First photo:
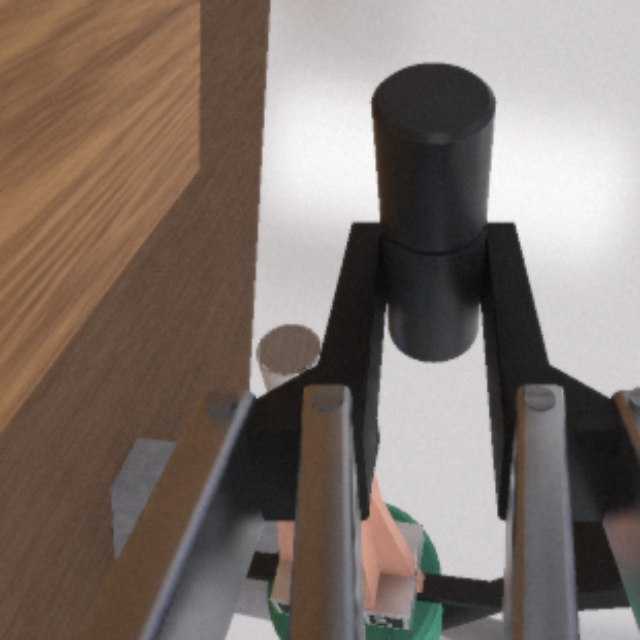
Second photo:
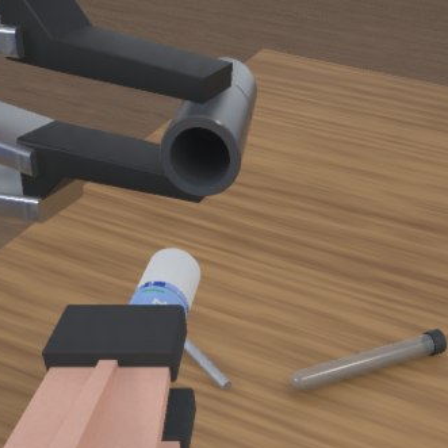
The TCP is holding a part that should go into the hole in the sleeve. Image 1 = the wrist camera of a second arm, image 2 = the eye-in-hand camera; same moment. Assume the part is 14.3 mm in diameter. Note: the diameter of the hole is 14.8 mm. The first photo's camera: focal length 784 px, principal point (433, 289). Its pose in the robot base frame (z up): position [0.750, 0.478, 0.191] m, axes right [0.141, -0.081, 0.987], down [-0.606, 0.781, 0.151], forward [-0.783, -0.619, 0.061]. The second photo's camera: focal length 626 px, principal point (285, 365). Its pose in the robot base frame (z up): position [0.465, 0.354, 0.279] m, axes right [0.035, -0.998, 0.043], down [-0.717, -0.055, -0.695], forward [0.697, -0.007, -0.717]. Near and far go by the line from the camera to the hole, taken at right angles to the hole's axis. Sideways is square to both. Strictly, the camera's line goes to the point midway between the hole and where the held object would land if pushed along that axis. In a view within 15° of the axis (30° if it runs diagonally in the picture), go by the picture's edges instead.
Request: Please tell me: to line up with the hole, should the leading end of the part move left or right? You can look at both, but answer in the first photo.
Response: right
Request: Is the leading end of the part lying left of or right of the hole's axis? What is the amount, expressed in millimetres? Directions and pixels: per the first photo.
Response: left, 32.3 mm
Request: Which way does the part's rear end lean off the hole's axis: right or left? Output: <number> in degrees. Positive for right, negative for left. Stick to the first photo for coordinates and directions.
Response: 0
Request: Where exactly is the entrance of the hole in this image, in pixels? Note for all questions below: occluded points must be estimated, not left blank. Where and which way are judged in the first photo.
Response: (433, 325)
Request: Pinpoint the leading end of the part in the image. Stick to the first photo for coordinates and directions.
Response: (288, 348)
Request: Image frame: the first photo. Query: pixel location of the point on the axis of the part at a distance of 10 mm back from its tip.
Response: (294, 374)
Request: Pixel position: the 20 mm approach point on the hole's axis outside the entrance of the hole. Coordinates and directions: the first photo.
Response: (433, 373)
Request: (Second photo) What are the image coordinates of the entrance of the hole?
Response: (200, 157)
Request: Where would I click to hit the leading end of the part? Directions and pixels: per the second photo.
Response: (175, 271)
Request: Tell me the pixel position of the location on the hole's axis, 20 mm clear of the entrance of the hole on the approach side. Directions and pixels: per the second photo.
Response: (187, 189)
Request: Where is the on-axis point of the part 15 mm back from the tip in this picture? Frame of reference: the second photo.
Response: (163, 299)
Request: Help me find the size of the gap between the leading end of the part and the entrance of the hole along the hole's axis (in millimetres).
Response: 1.2 mm
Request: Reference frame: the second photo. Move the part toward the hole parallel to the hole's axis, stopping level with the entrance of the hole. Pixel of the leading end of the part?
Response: (175, 269)
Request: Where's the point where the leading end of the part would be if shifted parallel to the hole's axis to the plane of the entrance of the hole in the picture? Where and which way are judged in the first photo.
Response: (287, 345)
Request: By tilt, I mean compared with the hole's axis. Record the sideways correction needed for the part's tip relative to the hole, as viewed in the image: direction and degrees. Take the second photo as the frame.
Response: Left, 2°
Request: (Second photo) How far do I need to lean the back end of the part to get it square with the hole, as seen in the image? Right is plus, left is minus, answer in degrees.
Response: 2°
